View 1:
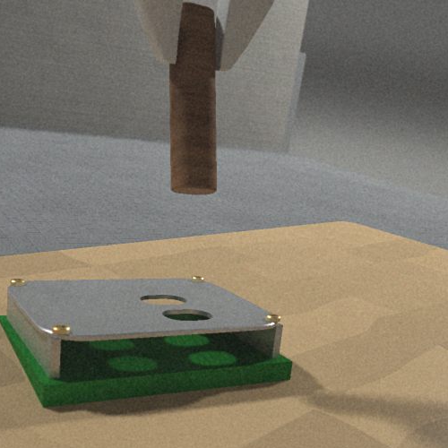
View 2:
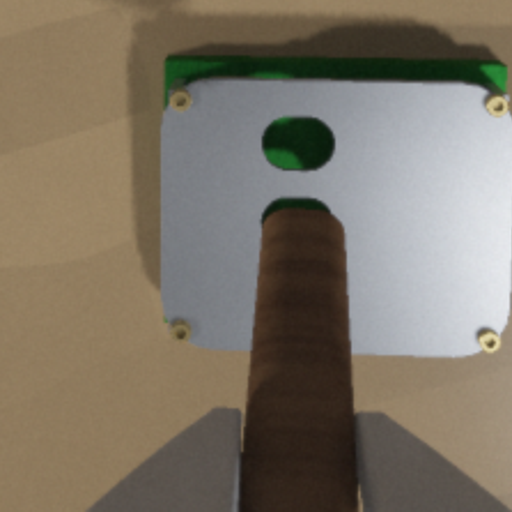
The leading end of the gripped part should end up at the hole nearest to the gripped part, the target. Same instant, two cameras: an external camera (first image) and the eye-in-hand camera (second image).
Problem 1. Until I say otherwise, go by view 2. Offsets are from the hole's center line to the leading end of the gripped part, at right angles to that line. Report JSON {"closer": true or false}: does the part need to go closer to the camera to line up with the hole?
{"closer": true}
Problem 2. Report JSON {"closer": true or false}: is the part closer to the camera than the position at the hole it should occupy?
{"closer": false}
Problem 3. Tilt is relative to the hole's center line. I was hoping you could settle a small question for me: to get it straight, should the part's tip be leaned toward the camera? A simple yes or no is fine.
No
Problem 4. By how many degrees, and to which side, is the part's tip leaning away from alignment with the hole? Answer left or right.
3 degrees, right
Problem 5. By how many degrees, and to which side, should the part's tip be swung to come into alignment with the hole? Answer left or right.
3 degrees, left
